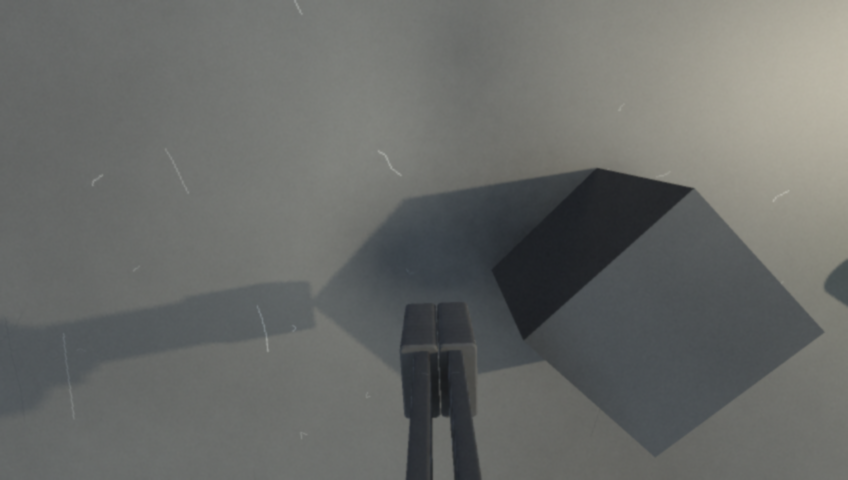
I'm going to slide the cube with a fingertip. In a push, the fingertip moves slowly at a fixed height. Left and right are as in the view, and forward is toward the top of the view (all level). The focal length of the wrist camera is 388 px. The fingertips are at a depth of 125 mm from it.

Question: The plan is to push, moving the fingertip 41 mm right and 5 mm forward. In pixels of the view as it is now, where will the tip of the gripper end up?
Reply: [568, 319]

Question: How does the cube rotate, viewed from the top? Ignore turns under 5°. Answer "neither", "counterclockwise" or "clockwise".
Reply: neither
